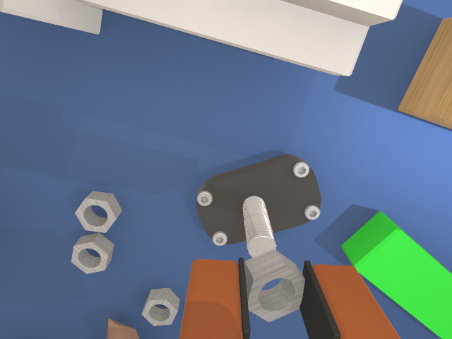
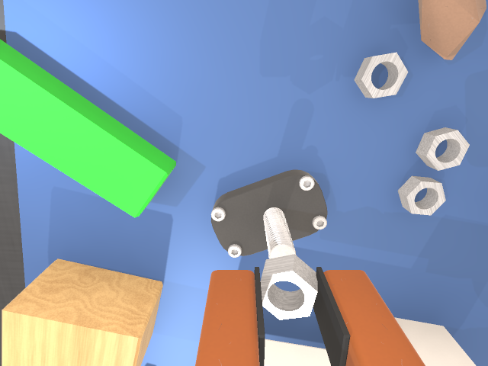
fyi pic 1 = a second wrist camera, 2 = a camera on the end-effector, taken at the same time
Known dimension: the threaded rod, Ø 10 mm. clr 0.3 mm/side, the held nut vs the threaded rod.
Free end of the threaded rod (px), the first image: [262, 248]
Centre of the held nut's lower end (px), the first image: [266, 275]
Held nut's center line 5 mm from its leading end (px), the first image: [272, 286]
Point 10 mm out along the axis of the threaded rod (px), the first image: [265, 267]
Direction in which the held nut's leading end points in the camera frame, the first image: [-0.22, -0.30, 0.93]
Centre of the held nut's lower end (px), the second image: [288, 277]
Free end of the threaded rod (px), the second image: [282, 256]
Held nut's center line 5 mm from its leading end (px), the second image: [286, 288]
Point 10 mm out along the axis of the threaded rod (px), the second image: [286, 273]
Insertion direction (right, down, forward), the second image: [0.00, -0.32, 0.95]
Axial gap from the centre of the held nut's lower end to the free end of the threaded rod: 12.8 mm
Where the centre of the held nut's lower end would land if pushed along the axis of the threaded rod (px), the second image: [283, 254]
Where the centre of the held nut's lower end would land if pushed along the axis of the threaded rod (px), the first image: [261, 250]

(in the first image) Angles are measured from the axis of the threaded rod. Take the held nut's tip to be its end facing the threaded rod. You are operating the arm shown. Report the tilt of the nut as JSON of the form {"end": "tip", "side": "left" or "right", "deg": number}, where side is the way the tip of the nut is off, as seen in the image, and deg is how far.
{"end": "tip", "side": "left", "deg": 13}

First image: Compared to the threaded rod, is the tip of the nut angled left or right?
Left.

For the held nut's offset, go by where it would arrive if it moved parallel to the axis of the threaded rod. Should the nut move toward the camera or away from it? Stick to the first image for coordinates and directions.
toward

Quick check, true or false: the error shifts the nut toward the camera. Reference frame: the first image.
False

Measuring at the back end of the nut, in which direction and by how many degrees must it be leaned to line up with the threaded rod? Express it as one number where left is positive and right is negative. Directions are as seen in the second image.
-13°

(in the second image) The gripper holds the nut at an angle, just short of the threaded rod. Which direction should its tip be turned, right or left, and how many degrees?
Left, 13 degrees
